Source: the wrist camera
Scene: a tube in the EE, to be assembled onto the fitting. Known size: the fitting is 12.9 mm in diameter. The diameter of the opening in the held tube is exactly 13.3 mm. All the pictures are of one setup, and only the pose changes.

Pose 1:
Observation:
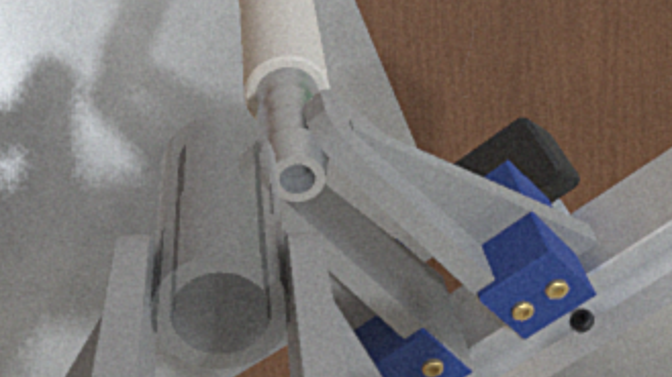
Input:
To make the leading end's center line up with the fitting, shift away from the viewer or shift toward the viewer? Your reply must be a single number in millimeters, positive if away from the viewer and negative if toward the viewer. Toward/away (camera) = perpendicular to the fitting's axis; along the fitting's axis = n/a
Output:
12

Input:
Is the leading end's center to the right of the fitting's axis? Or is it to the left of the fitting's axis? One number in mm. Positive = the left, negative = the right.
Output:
13

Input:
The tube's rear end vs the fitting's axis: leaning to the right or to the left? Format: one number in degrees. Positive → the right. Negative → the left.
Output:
0.2
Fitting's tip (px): (297, 179)

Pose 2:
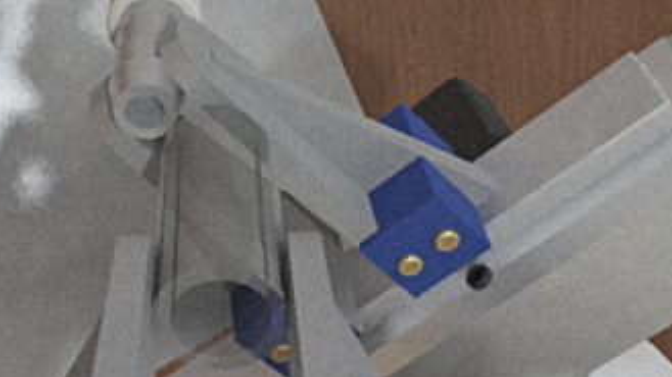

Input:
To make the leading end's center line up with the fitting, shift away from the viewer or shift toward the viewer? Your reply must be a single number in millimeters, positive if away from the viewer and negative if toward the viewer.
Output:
-7

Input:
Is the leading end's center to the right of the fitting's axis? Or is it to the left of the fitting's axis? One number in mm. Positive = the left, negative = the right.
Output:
-12

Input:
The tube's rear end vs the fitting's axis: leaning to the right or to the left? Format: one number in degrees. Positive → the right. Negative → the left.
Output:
0.0
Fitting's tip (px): (145, 112)

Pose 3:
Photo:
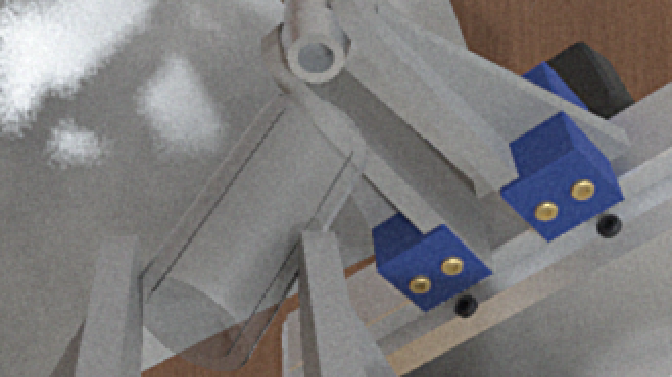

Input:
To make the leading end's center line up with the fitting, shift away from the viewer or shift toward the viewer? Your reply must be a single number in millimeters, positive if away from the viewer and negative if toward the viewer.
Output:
0

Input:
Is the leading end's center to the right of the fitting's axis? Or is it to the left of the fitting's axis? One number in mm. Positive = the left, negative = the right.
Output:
0

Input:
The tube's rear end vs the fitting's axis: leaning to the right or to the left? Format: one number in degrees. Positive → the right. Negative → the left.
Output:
-24.3
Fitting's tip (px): (315, 58)

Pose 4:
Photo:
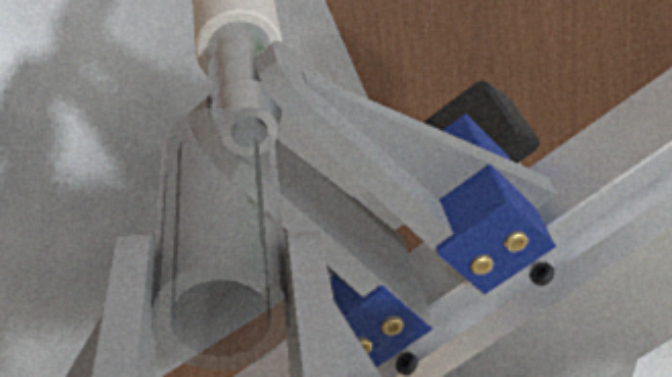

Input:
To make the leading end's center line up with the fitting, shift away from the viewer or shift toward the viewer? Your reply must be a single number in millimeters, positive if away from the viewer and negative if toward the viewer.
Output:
4

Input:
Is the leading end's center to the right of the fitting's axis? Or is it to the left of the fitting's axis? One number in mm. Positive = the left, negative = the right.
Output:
5

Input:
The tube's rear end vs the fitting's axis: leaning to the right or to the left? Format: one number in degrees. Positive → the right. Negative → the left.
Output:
-2.1
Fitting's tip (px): (249, 132)

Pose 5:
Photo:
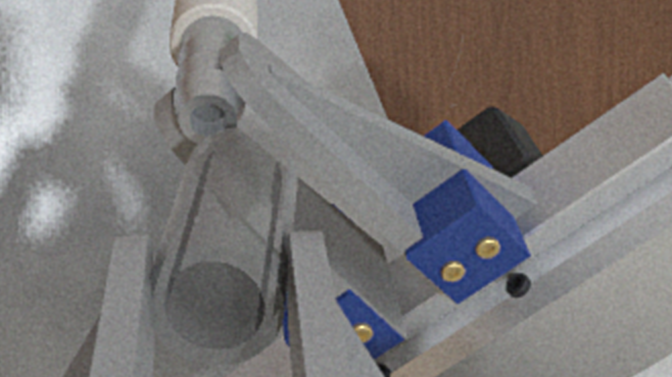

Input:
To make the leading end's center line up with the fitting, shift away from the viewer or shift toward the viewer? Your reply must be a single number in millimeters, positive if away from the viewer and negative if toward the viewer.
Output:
-5

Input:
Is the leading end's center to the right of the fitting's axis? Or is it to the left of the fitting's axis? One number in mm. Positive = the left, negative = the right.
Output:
-6

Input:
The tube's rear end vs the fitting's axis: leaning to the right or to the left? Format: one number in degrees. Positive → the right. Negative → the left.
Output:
-5.2
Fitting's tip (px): (208, 120)

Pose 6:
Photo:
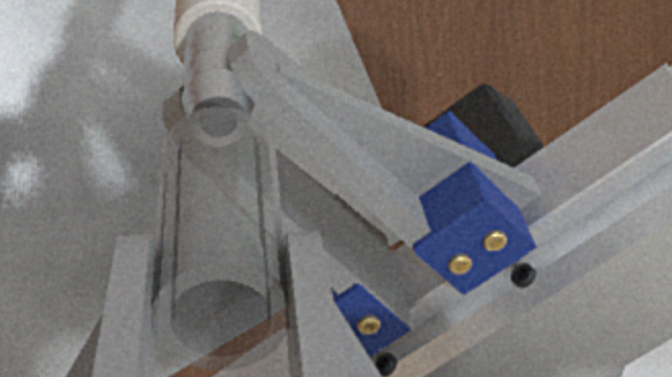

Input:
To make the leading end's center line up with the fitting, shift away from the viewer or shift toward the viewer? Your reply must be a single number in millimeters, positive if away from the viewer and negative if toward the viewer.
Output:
0

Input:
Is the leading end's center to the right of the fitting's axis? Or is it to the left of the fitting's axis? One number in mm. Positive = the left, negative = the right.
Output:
0

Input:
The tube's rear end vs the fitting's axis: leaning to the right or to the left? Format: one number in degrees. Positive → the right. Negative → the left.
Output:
0.0
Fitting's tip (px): (218, 121)

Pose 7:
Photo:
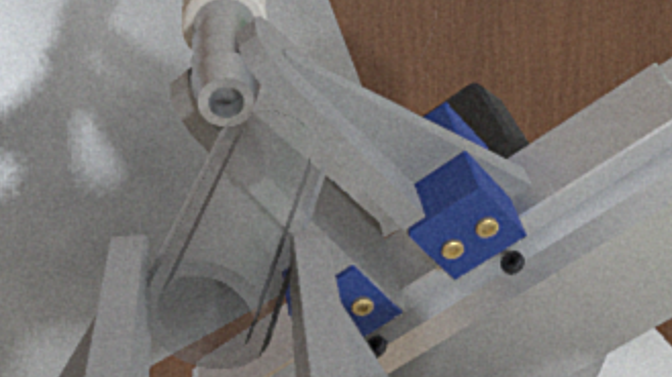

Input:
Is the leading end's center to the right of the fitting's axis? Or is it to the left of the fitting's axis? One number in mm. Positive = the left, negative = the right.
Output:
-7

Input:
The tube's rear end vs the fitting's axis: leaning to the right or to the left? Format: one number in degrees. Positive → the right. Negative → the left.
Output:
-15.3
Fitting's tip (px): (226, 102)

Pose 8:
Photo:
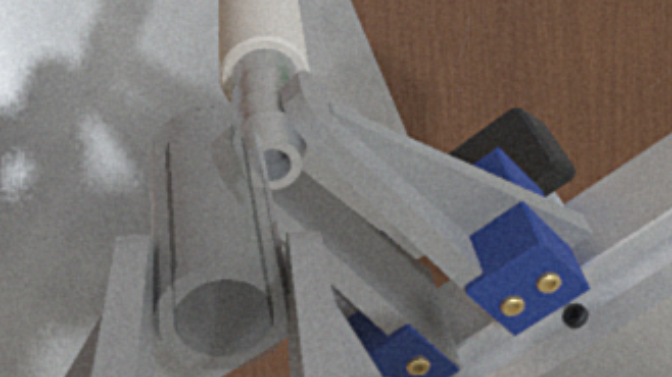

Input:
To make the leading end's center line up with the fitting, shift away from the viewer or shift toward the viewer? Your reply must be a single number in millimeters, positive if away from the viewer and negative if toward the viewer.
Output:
5

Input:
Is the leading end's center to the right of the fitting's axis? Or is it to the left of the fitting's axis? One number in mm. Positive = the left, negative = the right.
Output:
11

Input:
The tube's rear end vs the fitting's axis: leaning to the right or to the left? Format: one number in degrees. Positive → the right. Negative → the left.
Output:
3.6
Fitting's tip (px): (272, 165)
